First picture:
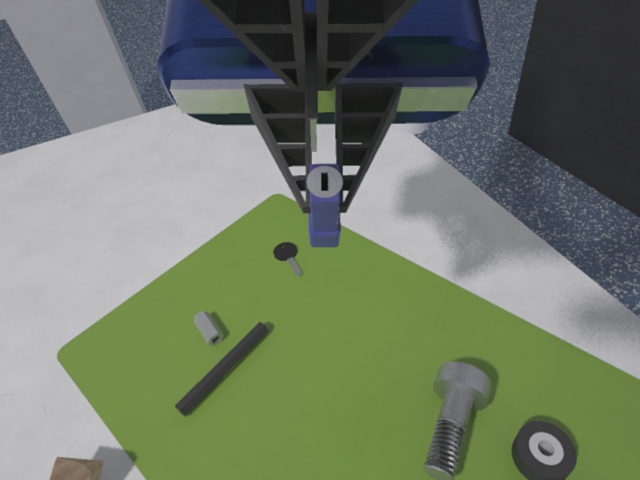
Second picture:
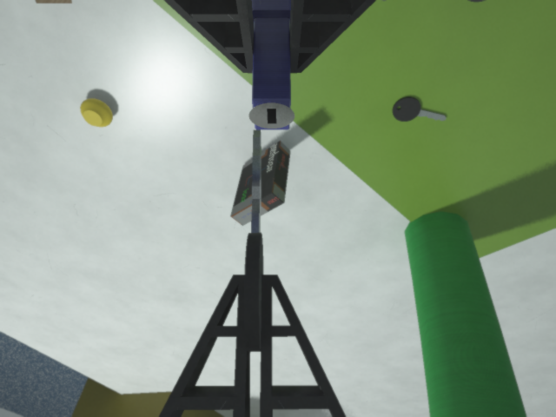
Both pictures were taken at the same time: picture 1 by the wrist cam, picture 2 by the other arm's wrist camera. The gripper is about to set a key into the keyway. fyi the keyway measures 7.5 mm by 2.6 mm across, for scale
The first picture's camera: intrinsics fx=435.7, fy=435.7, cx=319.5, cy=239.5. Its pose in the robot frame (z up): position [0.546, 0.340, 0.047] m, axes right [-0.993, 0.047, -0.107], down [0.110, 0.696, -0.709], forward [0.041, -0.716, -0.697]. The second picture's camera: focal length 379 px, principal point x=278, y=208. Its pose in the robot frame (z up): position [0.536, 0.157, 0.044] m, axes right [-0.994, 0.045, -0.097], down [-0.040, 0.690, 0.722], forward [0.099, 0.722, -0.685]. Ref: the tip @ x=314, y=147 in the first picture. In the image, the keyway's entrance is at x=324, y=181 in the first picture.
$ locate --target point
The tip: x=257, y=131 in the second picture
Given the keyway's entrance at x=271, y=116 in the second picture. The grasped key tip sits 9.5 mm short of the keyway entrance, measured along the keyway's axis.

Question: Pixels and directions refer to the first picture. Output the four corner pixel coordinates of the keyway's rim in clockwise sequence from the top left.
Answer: x=320, y=172, x=328, y=172, x=328, y=191, x=321, y=191

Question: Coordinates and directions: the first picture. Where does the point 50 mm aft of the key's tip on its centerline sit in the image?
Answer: x=311, y=34

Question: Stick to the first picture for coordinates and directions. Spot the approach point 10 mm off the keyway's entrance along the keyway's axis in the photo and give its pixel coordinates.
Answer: x=324, y=166

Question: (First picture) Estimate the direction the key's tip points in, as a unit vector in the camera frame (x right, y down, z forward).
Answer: [0.00, 0.33, 0.94]

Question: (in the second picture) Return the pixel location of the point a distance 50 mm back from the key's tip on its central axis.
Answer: x=254, y=343

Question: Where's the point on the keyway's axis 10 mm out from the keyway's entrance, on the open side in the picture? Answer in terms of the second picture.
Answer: x=271, y=148

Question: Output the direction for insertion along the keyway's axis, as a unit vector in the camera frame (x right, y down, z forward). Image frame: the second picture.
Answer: [0.00, -0.94, 0.33]

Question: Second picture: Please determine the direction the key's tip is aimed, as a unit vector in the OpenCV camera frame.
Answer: [-0.01, -0.96, 0.29]

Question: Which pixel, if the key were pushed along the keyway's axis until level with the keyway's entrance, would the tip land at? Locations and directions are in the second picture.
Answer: x=257, y=99

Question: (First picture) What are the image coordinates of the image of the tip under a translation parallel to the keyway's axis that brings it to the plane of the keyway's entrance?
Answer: x=314, y=162

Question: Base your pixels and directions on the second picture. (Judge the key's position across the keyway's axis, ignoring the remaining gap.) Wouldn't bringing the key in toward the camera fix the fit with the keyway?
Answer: No

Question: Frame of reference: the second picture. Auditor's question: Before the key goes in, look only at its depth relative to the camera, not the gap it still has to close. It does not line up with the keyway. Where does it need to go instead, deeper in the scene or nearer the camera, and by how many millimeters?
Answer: Deeper in the scene, 7.6 mm

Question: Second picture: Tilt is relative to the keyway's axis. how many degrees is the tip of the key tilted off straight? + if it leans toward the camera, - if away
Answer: +2°

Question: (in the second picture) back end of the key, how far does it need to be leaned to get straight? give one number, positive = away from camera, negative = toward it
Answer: -2°
